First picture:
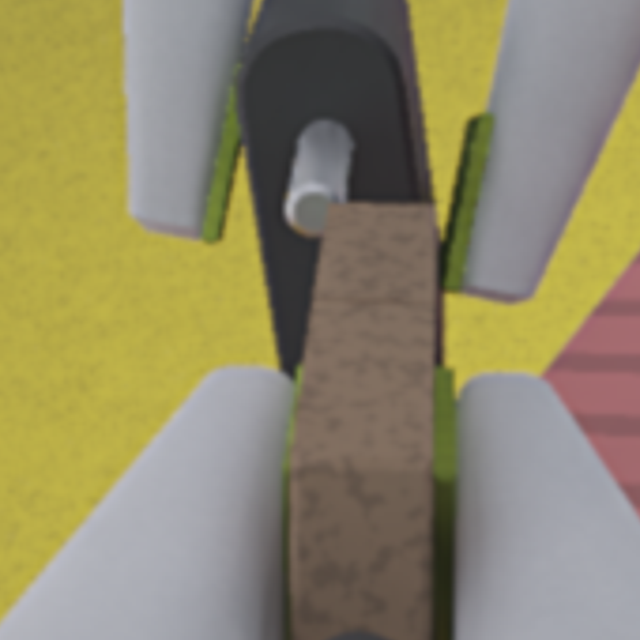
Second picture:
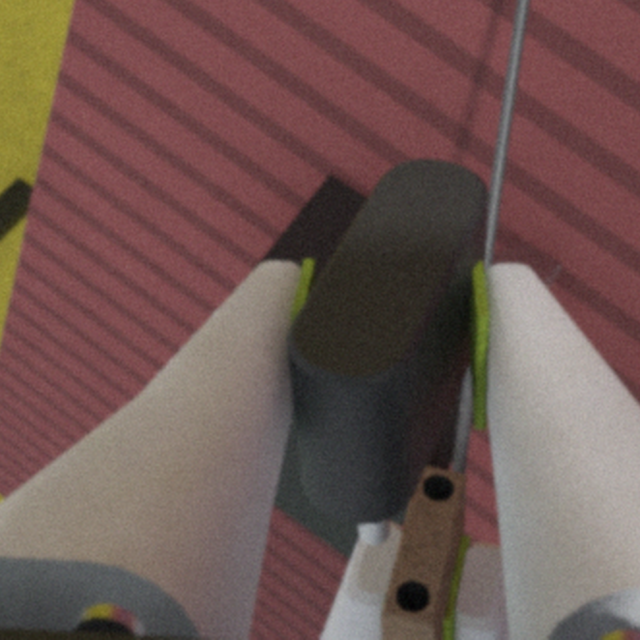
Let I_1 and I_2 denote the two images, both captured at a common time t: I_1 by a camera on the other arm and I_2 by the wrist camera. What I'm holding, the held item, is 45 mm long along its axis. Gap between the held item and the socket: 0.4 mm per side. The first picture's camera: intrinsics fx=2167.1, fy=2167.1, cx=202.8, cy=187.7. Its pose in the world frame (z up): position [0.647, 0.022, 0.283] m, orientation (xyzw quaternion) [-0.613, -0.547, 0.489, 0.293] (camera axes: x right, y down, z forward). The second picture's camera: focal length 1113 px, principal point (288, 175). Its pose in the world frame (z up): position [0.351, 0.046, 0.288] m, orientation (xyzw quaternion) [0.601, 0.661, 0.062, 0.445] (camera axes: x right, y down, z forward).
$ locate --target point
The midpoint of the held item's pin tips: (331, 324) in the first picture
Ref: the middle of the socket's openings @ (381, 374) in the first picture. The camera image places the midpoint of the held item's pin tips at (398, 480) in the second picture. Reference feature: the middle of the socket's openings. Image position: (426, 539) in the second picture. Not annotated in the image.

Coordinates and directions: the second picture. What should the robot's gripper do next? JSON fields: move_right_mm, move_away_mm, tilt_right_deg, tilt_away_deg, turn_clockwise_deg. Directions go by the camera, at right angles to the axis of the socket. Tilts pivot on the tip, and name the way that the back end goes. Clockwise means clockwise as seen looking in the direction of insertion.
{"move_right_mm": 3.9, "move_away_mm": -2.0, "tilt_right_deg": 0, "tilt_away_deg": 0, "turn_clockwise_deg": -8}
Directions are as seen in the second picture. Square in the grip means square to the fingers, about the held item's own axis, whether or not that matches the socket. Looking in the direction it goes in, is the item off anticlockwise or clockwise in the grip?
clockwise
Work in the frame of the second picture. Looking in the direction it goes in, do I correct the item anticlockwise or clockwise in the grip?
anticlockwise
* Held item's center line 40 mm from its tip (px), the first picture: (352, 164)
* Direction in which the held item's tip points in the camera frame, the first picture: [-0.11, 0.33, -0.94]
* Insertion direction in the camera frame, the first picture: [-0.11, 0.33, -0.94]
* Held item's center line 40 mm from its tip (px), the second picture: (394, 283)
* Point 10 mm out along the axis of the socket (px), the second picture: (426, 500)
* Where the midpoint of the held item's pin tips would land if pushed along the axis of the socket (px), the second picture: (399, 527)
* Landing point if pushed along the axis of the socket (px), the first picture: (323, 386)
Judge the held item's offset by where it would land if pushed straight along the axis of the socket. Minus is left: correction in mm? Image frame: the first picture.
4.2 mm
